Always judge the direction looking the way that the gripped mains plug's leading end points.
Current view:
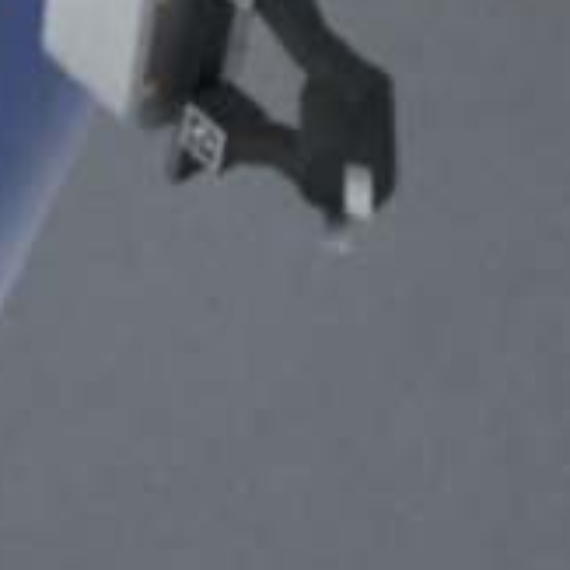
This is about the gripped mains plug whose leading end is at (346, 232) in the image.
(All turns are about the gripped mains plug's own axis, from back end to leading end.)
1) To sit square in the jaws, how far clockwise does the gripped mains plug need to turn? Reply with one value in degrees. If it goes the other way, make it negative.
12.8

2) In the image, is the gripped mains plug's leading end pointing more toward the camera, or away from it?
Toward

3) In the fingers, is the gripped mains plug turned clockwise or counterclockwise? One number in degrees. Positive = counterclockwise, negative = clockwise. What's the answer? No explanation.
12.8
